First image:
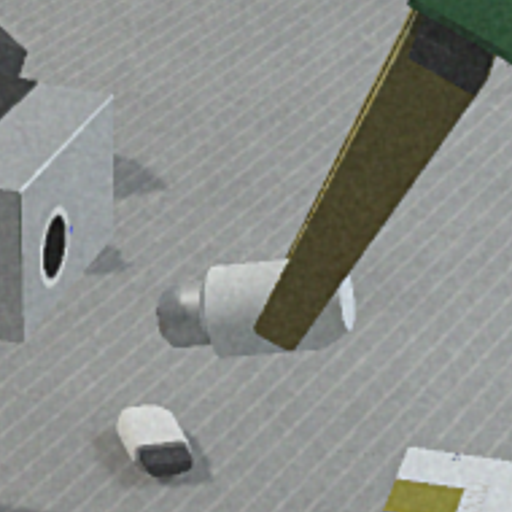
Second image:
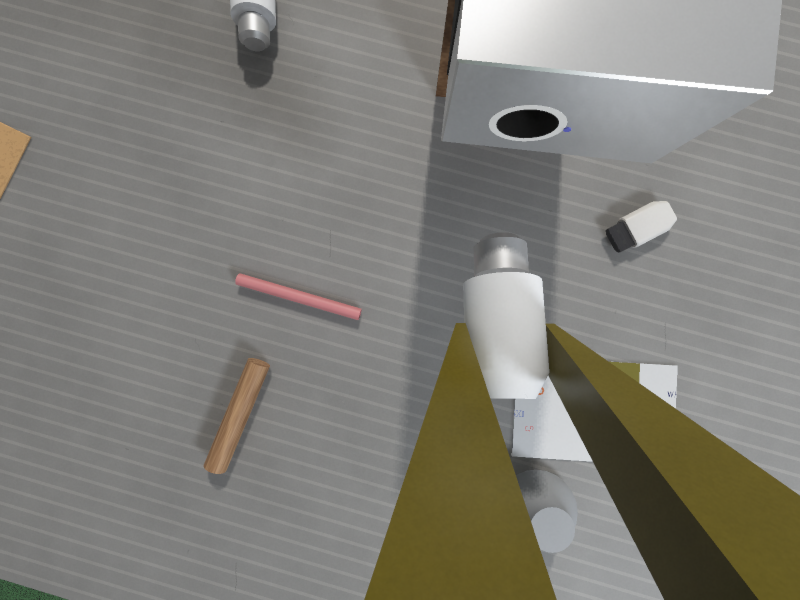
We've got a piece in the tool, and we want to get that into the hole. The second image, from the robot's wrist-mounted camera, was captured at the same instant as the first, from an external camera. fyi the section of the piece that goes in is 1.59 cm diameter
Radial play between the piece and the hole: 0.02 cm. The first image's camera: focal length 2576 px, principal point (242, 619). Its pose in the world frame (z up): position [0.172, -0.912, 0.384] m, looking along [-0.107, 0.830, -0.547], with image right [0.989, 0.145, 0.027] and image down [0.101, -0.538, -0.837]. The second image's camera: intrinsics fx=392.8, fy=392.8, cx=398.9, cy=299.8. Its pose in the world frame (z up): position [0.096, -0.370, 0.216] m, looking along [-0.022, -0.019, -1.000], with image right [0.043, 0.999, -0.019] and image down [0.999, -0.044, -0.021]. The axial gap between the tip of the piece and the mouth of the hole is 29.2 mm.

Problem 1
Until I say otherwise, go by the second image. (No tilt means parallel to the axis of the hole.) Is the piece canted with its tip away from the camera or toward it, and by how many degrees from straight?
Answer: Tip away from the camera, 10.9°
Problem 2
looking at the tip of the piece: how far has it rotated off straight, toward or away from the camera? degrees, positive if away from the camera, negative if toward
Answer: +10.9°
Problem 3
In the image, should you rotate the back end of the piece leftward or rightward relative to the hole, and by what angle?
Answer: Leftward, 8.7°
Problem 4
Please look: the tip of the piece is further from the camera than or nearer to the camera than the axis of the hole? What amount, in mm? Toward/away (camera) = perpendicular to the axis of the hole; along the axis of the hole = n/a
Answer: 13 mm further
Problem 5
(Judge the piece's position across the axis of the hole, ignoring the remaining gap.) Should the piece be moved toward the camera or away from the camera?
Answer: toward the camera
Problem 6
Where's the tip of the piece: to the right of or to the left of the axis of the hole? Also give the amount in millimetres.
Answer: 4 mm left
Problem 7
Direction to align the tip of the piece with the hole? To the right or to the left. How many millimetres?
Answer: 4 mm right
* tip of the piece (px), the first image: (163, 317)
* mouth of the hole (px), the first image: (54, 246)
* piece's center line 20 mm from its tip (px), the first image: (240, 310)
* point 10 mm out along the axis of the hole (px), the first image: (92, 252)
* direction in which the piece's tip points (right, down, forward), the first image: [-0.96, 0.06, 0.26]
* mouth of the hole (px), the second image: (526, 124)
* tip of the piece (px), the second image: (499, 239)
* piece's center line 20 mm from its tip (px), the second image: (502, 303)
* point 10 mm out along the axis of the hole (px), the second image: (522, 161)
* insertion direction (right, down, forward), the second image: [0.11, -0.99, 0.02]
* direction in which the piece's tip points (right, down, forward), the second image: [0.01, -0.97, 0.24]
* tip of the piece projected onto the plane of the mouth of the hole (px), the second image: (509, 145)
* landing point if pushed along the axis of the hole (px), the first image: (53, 299)
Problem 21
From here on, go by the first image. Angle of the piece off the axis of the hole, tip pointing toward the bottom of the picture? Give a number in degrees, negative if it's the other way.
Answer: 14.0
